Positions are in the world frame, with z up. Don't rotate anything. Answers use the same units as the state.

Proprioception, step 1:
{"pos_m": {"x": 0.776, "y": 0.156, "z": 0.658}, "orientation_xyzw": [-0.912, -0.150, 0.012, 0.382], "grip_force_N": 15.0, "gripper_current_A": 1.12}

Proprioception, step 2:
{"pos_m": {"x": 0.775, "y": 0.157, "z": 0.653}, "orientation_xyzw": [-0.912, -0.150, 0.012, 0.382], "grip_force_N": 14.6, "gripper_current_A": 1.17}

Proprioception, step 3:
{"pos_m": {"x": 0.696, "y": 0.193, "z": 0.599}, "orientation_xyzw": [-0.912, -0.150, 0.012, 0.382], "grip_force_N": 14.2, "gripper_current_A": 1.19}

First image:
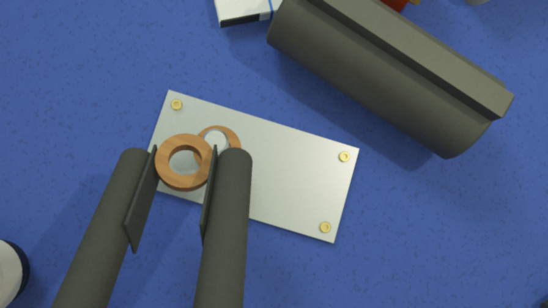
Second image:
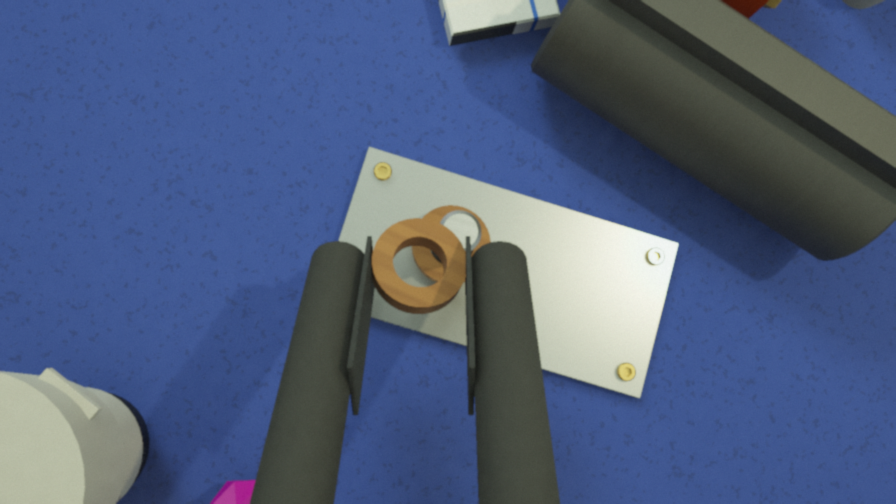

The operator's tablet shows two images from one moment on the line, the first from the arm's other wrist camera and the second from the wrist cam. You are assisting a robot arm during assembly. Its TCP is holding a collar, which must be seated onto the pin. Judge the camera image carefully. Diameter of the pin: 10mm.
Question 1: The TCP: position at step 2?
{"x": 0.775, "y": 0.157, "z": 0.653}

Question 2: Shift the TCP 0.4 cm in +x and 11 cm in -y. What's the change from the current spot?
{"x": 0.004, "y": -0.110, "z": 0.000}
